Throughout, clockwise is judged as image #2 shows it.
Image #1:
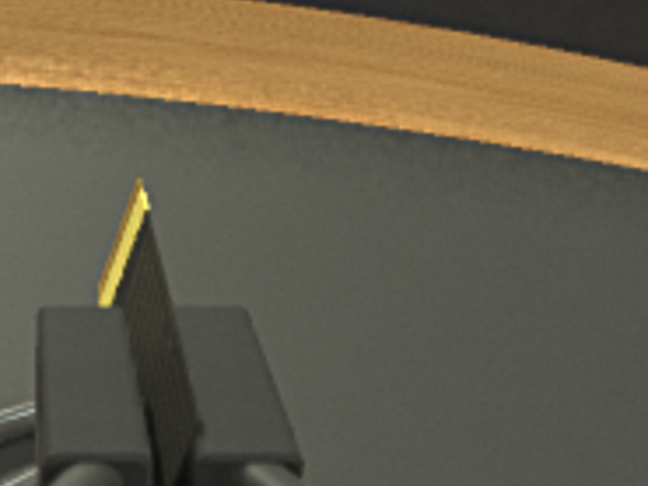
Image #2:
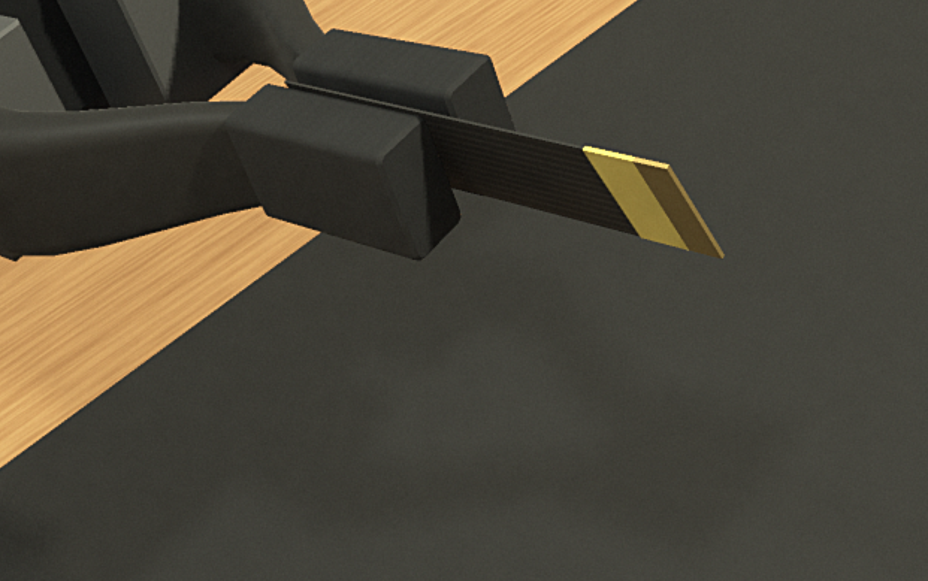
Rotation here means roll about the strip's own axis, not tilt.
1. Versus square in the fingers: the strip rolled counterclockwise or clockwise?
Counterclockwise
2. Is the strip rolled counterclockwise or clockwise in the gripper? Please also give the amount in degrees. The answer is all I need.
Counterclockwise, 16°
